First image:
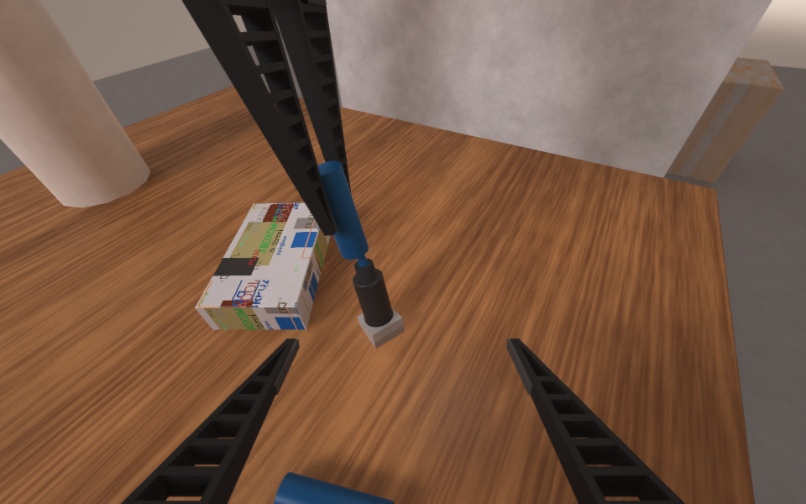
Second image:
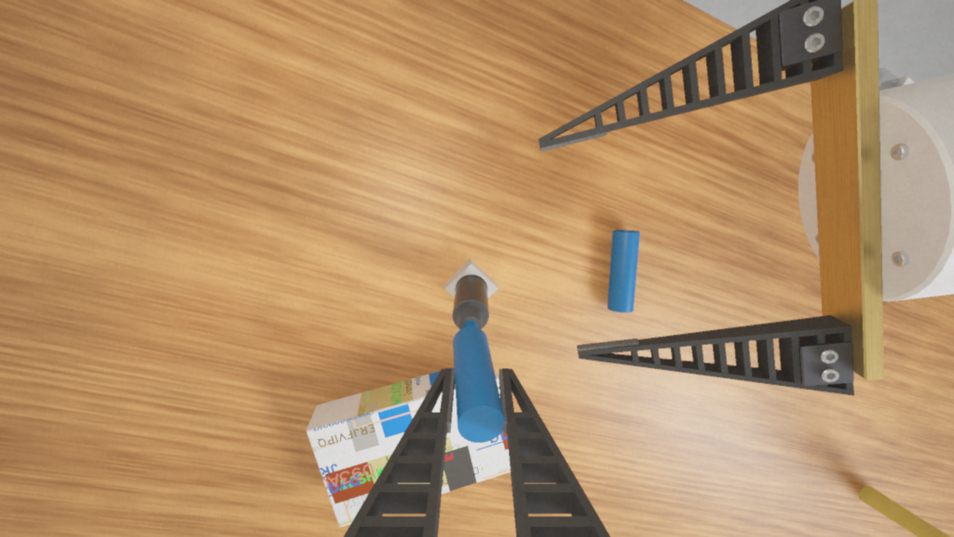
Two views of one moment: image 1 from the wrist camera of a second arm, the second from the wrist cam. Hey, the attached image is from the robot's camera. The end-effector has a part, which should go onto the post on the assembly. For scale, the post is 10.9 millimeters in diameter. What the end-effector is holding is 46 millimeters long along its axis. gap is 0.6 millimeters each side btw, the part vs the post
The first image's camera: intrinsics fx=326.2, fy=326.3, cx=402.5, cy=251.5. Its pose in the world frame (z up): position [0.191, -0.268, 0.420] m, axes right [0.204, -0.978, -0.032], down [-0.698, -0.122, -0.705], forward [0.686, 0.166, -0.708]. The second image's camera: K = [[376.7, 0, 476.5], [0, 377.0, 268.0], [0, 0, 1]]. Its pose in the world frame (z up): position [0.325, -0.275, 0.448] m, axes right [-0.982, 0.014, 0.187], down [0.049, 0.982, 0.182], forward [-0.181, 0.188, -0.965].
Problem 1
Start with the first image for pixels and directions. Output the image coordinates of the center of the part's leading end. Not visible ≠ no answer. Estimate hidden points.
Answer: [355, 251]
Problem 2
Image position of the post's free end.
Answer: [360, 254]
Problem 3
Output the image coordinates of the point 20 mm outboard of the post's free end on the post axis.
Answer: [350, 220]
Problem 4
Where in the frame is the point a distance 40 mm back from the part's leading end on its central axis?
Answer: [329, 180]
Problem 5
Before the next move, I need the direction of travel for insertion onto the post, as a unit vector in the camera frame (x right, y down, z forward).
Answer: [0.18, 0.83, 0.52]
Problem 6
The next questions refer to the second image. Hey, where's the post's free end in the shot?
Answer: [470, 333]
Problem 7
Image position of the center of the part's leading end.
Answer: [470, 341]
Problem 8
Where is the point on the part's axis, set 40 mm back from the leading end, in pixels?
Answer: [479, 411]
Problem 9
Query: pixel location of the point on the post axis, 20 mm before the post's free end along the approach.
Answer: [469, 362]
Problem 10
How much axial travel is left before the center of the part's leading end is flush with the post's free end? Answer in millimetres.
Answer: 2 mm
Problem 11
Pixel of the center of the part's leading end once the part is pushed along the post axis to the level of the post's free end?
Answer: [470, 338]
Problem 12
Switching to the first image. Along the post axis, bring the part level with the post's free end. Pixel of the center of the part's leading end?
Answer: [356, 254]
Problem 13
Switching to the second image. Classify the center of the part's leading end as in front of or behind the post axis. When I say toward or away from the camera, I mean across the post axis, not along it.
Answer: Behind
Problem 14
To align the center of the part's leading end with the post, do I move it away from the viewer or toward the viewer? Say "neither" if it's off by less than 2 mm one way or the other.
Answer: Toward
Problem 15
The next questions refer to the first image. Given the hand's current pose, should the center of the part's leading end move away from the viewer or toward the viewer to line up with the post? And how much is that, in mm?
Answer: Toward, 1 mm
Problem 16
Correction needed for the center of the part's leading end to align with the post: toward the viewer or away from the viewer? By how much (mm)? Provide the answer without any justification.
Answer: Toward, 1 mm
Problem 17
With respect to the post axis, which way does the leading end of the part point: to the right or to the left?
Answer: Right
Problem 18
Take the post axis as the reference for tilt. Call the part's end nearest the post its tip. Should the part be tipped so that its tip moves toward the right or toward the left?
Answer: Its tip should move toward the left.
